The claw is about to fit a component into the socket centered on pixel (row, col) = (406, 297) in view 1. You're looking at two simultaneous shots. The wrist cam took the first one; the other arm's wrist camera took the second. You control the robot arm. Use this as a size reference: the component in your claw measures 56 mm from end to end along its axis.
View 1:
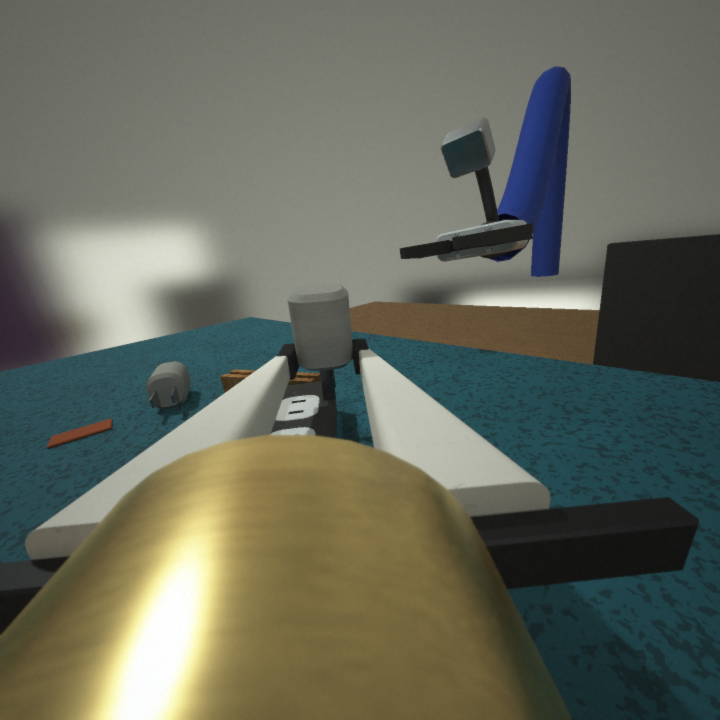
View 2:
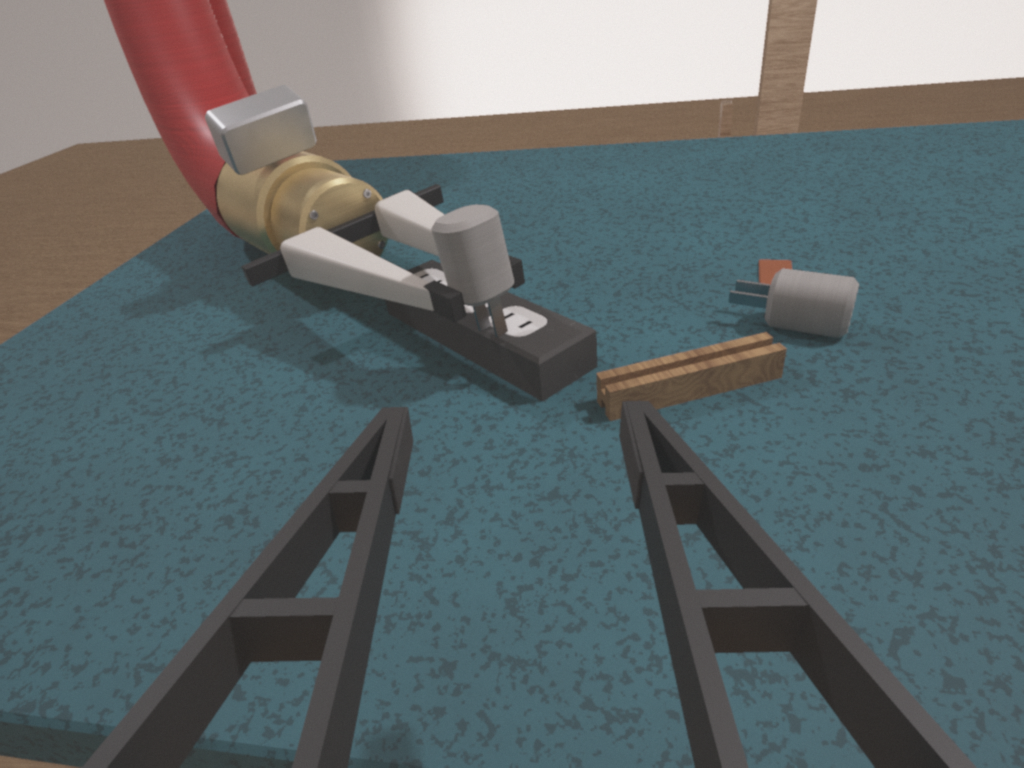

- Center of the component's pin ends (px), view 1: [330, 393]
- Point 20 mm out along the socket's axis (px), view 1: [290, 370]
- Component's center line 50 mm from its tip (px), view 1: [318, 301]
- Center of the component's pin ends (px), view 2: [493, 331]
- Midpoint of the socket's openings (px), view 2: [516, 320]
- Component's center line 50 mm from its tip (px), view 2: [466, 227]
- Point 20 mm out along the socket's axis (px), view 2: [512, 282]
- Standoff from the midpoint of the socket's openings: 3.3 mm
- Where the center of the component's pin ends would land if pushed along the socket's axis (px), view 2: [494, 337]
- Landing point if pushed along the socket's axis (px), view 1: [330, 399]

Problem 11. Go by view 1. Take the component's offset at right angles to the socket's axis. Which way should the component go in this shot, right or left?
It should go left.

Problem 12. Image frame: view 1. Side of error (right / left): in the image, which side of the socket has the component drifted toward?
Right

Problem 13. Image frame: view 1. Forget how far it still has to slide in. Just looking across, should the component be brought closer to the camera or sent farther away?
closer

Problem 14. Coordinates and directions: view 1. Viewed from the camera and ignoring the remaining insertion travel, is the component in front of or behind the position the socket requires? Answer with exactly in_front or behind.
behind

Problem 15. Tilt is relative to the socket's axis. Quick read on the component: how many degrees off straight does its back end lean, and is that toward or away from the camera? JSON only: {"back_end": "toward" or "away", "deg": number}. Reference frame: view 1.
{"back_end": "toward", "deg": 8}

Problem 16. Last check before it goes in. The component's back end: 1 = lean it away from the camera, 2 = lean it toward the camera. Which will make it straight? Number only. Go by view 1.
1

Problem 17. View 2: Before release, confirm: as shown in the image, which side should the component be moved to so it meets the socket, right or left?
Right

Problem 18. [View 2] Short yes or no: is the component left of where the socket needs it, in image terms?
Yes
